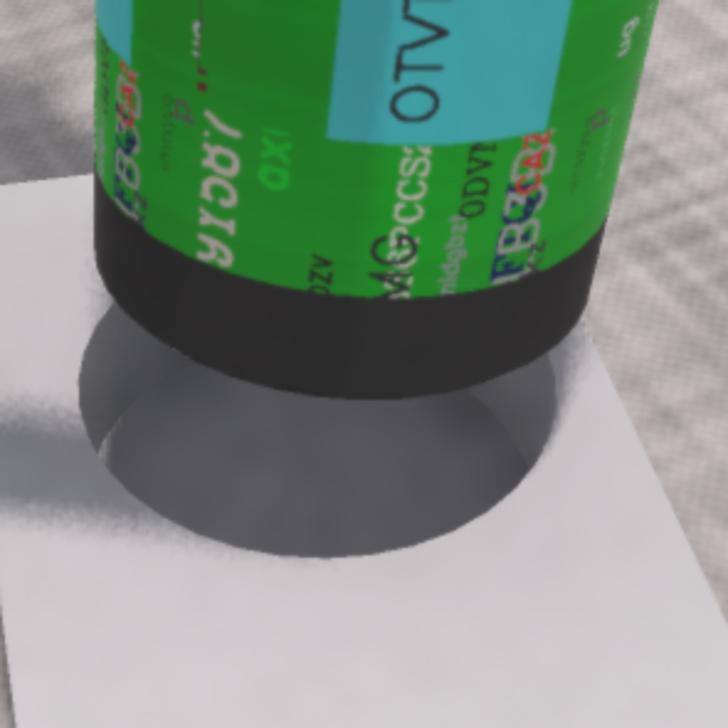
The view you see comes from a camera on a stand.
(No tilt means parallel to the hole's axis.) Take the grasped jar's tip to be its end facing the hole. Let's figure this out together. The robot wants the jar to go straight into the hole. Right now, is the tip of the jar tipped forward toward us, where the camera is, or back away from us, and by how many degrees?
Forward toward us, 9 degrees.

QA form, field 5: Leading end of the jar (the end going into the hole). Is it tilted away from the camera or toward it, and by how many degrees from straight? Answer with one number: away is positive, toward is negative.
-9°

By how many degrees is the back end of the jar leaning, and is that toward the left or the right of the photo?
3°, toward the right.

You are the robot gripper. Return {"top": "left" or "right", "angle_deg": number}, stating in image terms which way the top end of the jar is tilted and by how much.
{"top": "right", "angle_deg": 3}

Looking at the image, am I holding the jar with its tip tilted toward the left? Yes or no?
Yes

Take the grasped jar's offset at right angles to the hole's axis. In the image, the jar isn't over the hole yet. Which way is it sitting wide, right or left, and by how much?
Right, 2.2 mm

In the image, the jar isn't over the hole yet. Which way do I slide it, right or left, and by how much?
Left, 2.2 mm
